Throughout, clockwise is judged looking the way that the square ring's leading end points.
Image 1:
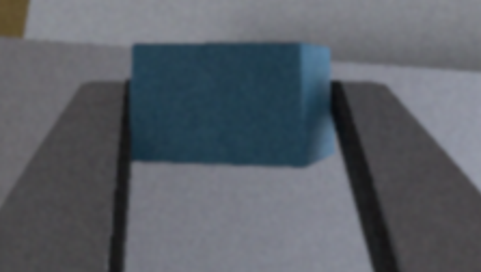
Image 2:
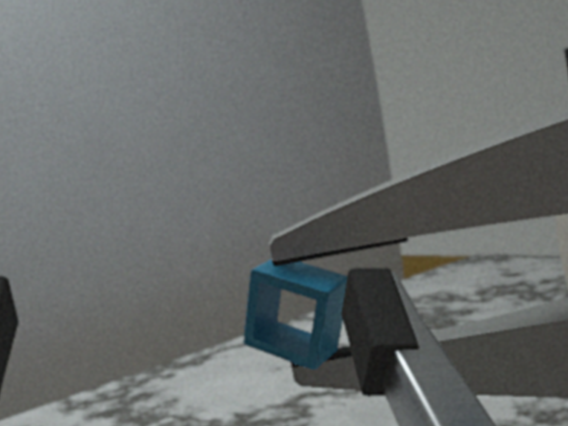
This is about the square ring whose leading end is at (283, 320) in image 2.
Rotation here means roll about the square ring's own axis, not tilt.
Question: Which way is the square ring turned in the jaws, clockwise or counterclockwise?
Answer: counterclockwise
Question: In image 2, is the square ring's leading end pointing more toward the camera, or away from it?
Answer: toward
